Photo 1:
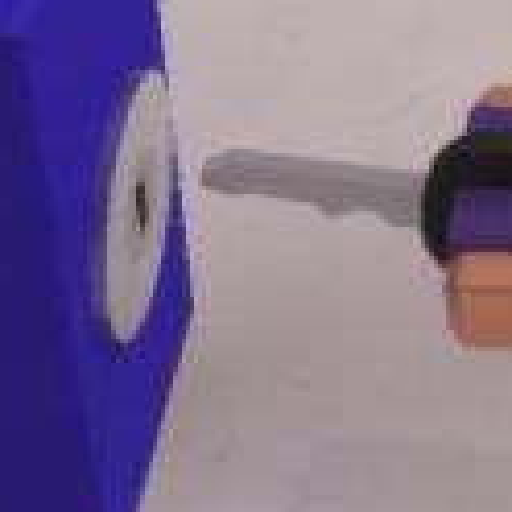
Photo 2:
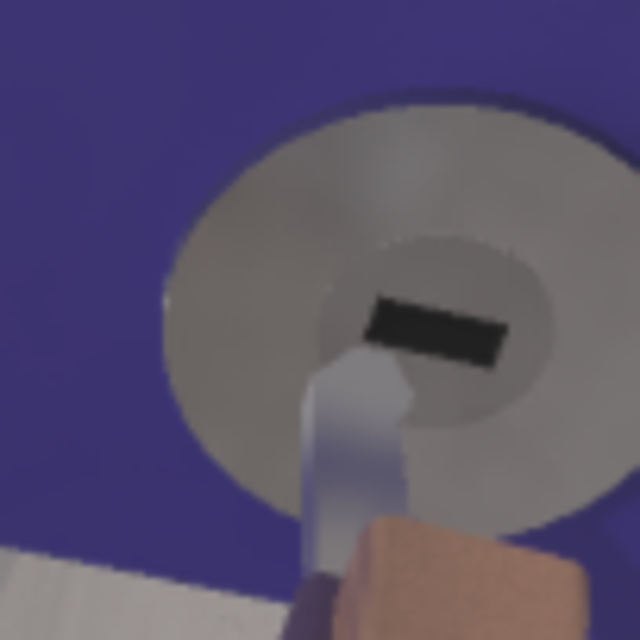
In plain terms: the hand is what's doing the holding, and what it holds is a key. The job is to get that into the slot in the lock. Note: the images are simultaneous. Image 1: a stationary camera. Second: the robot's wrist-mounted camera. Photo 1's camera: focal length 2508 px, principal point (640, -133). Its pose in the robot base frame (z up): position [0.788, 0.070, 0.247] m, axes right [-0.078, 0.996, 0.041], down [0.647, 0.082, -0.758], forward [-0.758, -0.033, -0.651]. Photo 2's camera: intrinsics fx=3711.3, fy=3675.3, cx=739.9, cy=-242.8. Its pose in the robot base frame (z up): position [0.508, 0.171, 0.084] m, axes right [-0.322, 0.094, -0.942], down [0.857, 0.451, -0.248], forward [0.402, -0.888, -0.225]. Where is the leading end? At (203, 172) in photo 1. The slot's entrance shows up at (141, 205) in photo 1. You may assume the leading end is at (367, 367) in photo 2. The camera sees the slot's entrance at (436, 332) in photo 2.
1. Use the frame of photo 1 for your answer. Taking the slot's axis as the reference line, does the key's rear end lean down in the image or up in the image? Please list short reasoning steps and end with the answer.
Leading end at (203, 172)
20 mm back along its center line: (394, 198)
If it were straight, that would be at (395, 188)
The difference has a component of 9.5 px down in the image
At about 9.76 px/mm, that's 9.5 / 9.76 = 1.0 mm
Its rear end leans asin(1.0 / 20) = 3° that way, so its leading end points up in the image
=> down

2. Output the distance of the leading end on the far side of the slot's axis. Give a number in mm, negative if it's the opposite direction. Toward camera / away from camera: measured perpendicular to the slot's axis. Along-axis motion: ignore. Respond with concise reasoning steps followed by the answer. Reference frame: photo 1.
Photo 1: leading end at (203, 172), slot at (141, 205)
Photo 2: leading end at (367, 367), slot at (436, 332)
Let g be the gap along the axis, d the offset away from photo 1's camera, and s the offset downward in photo 1
s ≈ -3.9 mm
In photo 1 it looks 6.0 mm out along the axis: 0.98 g + 0.21 d = 6.0
In photo 2 it looks -3.5 mm across the axis (right is positive): 0.92 d + 0.39 s = -3.5
Solving: g = 6.6 mm, d = -2.2 mm
=> -2.2
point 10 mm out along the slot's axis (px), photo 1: (235, 213)
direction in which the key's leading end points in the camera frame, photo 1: [-0.99, -0.13, 0.04]
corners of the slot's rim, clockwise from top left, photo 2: (377, 295), (510, 324), (493, 369), (361, 340)
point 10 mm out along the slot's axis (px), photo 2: (440, 450)
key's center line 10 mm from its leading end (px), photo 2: (373, 499)
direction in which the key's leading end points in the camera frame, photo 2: [-0.11, -0.49, 0.86]
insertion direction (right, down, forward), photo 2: [-0.09, -0.45, 0.89]
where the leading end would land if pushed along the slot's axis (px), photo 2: (366, 291)
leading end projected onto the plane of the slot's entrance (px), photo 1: (140, 166)

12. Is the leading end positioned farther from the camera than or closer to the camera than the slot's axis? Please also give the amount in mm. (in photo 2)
closer, 2.7 mm

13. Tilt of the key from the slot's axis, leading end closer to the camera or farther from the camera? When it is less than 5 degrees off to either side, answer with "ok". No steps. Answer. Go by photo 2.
ok
